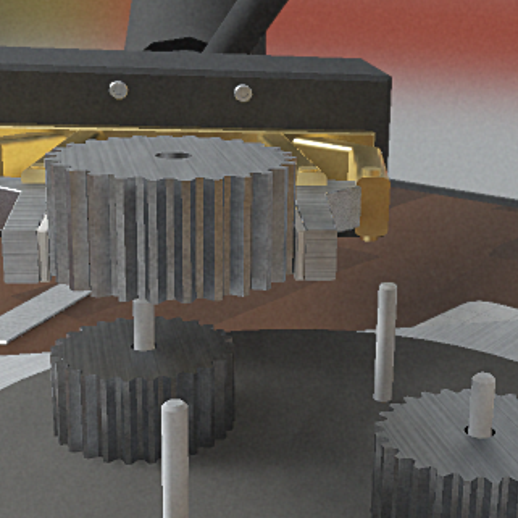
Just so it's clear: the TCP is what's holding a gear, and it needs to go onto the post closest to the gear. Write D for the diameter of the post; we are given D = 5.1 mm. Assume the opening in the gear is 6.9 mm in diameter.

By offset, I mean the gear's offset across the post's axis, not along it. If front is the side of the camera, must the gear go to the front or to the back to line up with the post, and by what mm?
To the front, 7 mm.
